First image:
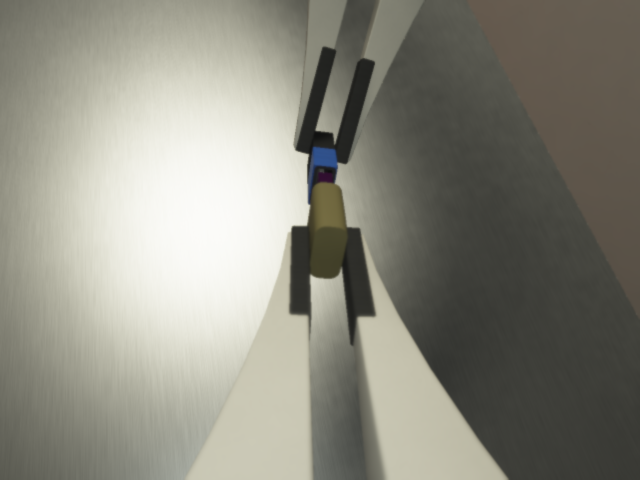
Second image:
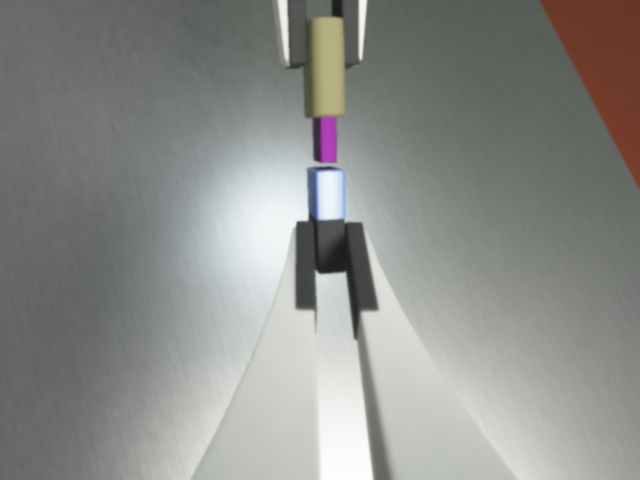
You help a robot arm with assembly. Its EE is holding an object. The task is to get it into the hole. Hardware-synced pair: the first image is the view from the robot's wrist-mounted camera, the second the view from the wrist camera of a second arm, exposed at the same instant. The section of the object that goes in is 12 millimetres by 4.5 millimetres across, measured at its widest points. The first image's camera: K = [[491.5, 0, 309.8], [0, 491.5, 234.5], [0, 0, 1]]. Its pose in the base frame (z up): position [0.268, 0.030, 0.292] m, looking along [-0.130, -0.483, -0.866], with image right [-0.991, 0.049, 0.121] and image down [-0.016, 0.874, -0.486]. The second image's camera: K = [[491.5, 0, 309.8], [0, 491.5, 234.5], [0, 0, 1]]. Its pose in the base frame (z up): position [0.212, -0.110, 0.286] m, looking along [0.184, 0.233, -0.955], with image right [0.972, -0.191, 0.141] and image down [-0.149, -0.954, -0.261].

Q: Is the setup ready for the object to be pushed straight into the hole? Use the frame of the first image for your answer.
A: Yes. It's lined up and straight, so slide it straight in.

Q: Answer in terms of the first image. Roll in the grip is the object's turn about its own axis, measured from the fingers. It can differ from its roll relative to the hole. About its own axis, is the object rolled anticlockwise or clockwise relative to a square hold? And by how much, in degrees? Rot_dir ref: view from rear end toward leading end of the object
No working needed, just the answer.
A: clockwise, 5°
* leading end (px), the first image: (322, 188)
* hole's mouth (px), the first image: (322, 186)
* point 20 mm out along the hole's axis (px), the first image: (325, 218)
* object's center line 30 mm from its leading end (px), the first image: (326, 241)
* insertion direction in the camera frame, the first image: [-0.02, -0.56, 0.83]
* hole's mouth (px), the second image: (324, 168)
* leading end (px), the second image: (324, 161)
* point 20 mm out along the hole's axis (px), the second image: (323, 93)
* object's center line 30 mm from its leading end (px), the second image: (322, 47)
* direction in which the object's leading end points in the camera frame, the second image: [0.03, 0.98, 0.21]
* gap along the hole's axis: 1.8 mm
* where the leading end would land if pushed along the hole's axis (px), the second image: (324, 168)
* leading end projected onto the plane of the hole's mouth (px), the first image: (322, 186)

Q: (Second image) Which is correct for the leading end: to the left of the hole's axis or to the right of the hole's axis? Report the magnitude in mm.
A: right, 0.1 mm
